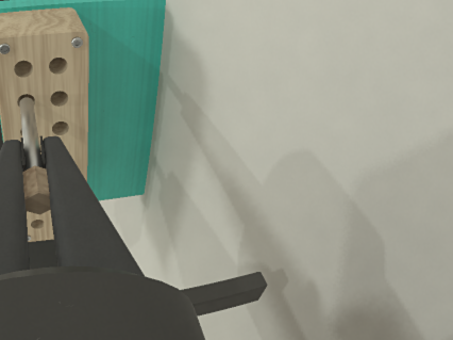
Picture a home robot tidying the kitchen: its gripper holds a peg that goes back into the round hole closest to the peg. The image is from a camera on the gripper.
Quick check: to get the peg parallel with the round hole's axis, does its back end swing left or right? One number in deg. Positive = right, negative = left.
0.0
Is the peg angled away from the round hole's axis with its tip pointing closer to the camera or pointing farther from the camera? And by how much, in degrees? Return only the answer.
0.1° closer
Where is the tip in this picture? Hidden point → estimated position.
(26, 103)
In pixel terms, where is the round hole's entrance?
(26, 101)
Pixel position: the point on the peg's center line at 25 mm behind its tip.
(30, 135)
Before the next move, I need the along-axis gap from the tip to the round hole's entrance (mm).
2.0
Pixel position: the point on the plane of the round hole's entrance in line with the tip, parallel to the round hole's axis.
(26, 101)
